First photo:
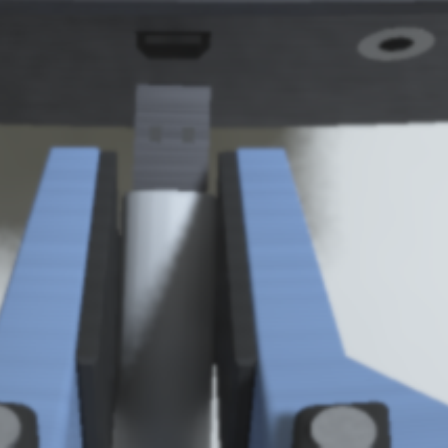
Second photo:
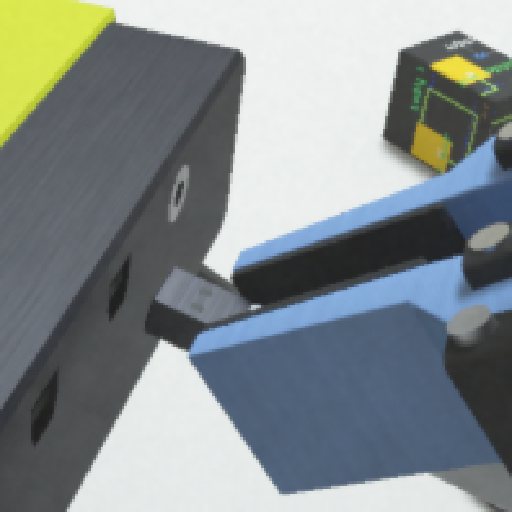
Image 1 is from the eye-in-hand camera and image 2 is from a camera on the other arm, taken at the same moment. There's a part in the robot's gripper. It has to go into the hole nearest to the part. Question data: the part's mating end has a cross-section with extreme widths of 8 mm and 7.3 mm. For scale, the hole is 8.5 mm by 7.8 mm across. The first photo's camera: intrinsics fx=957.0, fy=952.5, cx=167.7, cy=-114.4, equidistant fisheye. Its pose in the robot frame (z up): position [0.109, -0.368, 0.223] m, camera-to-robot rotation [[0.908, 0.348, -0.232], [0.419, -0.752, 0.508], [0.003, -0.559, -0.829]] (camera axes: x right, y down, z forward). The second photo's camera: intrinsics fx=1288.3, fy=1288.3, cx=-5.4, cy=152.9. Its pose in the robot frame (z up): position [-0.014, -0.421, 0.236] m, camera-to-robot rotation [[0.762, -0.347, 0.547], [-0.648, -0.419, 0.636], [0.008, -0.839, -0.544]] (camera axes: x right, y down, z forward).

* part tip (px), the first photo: (173, 90)
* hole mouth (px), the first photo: (173, 45)
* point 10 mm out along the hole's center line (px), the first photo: (172, 126)
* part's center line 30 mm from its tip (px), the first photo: (164, 355)
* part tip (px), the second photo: (156, 300)
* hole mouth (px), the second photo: (118, 289)
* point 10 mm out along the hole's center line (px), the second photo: (187, 310)
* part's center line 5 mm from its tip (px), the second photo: (189, 316)
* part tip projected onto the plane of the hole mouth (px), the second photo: (119, 289)
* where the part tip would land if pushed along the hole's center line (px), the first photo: (173, 45)
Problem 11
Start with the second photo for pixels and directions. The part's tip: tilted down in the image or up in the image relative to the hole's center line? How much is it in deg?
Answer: up, 9°
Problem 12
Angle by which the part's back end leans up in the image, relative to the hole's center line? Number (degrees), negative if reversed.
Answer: -9
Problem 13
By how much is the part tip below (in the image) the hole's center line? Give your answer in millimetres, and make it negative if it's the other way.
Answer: 0
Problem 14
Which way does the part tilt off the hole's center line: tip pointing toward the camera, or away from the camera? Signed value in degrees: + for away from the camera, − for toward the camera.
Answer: -6
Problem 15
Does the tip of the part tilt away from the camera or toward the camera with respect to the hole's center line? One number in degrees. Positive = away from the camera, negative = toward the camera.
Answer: -6
